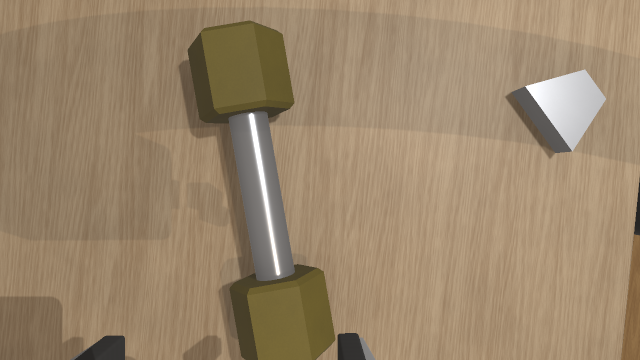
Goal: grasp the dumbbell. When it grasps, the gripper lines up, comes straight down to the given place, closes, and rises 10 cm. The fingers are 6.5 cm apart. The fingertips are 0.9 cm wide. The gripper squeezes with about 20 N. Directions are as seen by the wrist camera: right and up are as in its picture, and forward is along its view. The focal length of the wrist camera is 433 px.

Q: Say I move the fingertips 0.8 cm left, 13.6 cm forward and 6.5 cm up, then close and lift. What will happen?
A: It swings in the fingers, since they grip too far from its center of mass.
